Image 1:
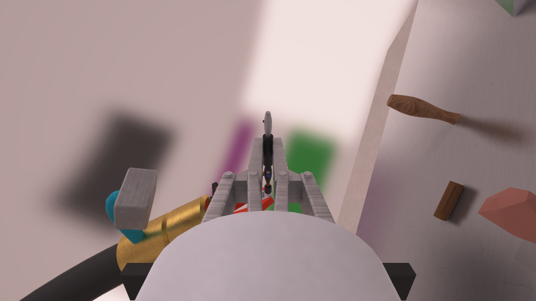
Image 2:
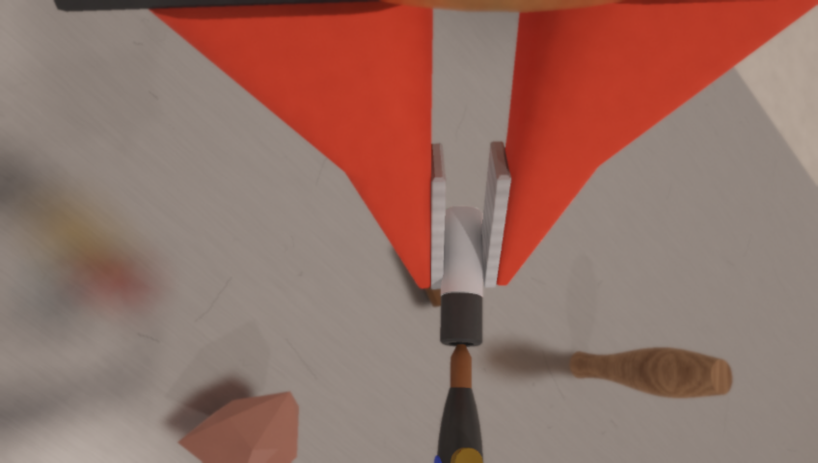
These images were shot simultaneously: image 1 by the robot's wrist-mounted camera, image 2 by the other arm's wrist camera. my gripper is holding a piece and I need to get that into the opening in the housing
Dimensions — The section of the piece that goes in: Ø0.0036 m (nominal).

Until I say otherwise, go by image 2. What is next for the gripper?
It's lined up and straight, so push it straight in.
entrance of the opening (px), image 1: (267, 186)
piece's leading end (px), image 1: (267, 186)
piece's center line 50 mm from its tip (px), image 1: (267, 148)
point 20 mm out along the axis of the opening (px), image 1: (267, 172)
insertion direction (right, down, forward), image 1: [0.00, 0.75, 0.66]
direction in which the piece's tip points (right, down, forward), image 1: [0.00, 0.75, 0.66]
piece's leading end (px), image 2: (461, 345)
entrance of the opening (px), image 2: (461, 344)
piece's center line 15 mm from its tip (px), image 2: (460, 439)
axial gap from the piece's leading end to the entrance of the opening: 0 mm
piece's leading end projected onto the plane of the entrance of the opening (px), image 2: (461, 344)
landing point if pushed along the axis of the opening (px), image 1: (267, 186)
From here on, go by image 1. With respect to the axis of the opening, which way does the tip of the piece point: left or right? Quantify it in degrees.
0 degrees
